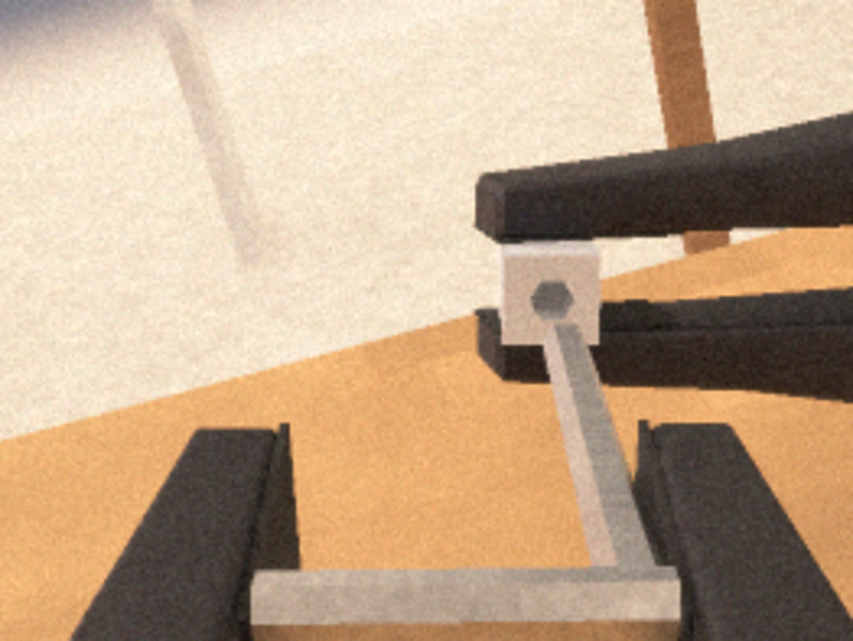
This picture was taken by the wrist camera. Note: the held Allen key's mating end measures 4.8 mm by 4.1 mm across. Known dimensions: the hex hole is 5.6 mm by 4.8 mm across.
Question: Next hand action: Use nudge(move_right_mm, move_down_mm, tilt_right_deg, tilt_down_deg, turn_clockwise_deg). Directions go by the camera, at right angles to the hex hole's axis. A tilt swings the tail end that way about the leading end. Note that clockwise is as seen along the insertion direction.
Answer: nudge(0.0, 0.2, 0, 0, 0)
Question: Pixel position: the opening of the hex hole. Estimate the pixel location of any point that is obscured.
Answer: [552, 300]
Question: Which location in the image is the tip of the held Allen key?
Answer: [564, 342]
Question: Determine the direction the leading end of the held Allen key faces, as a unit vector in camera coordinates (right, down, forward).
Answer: [-0.03, -0.35, 0.94]
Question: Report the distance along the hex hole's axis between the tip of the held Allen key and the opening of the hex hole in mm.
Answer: Hard to tell when looking along the axis: roughly 18 to 37 mm. A side view would settle it.
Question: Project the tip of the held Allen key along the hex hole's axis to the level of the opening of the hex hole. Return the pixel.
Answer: [552, 298]
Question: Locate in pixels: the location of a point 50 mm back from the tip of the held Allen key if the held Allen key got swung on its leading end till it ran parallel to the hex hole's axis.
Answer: [609, 500]
